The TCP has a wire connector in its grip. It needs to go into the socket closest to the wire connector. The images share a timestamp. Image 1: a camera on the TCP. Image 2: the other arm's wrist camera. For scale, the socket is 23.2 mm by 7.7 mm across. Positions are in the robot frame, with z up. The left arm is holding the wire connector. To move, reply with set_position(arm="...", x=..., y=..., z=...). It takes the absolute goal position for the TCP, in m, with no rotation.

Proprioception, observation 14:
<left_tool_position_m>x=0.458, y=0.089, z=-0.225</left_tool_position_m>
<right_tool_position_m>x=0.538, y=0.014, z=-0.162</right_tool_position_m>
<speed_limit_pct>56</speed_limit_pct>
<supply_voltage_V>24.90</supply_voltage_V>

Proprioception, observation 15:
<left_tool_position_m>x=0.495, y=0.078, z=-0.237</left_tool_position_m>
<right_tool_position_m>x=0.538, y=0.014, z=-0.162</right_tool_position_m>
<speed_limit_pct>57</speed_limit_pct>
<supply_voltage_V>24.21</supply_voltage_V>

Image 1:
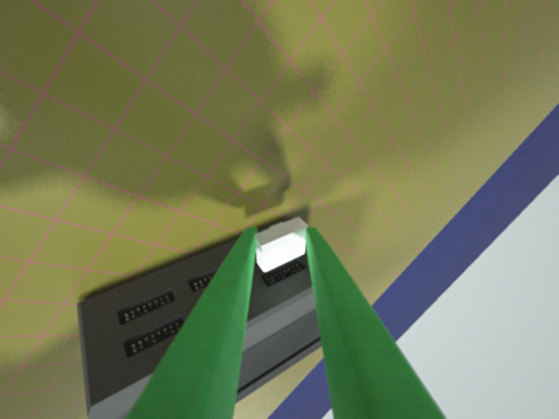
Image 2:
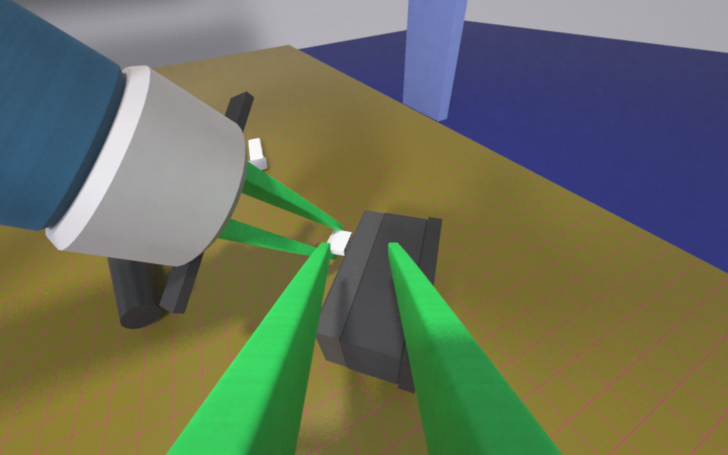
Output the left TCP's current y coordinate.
0.078

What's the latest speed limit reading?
57%
